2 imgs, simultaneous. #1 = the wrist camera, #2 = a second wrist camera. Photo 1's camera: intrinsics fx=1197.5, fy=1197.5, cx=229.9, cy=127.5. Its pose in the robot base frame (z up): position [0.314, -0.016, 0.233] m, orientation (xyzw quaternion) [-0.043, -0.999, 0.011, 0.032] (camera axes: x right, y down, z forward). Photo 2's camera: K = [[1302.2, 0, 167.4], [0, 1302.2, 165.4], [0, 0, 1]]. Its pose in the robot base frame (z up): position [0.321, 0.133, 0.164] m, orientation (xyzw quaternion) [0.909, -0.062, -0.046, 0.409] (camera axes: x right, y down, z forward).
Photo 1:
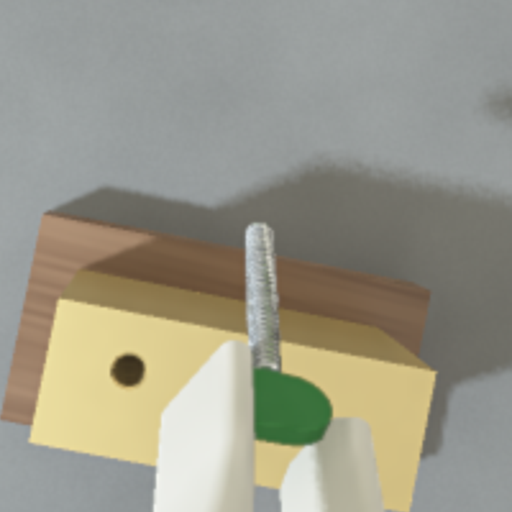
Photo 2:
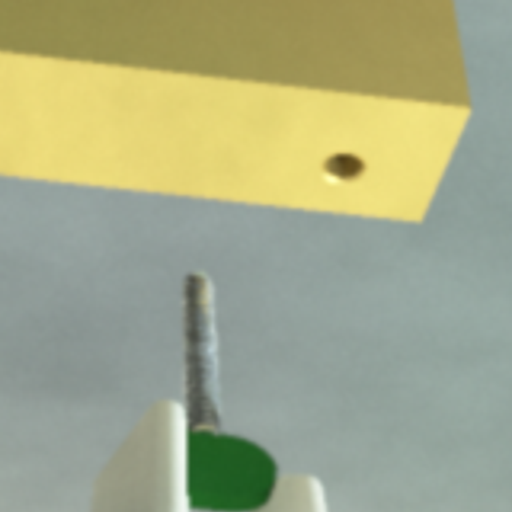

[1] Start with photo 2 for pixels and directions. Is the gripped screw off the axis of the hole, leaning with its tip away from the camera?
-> Yes
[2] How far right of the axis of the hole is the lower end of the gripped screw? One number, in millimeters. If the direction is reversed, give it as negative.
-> -18.5
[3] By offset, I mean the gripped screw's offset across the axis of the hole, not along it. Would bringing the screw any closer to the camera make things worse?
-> No
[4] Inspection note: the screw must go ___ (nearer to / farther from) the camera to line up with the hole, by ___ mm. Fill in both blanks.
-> Nearer to, 19.6 mm
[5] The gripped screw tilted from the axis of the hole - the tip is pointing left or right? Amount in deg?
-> 3 degrees left
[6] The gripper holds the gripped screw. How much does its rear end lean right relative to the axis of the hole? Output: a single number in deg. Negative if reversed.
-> 3
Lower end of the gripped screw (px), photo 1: (259, 233)
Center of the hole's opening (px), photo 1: (129, 371)
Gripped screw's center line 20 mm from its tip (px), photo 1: (262, 309)
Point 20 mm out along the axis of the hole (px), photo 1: (125, 399)
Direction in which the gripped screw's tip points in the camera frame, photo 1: [0.00, -0.40, 0.92]
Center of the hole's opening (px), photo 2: (343, 168)
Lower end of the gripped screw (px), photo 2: (197, 284)
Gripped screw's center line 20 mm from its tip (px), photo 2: (200, 366)
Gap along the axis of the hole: 2.4 mm
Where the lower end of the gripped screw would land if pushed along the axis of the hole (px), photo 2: (197, 269)
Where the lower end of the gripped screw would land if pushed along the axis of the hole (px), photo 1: (257, 232)
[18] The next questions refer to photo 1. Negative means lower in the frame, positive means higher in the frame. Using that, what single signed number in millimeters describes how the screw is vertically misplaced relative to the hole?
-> +19.7 mm
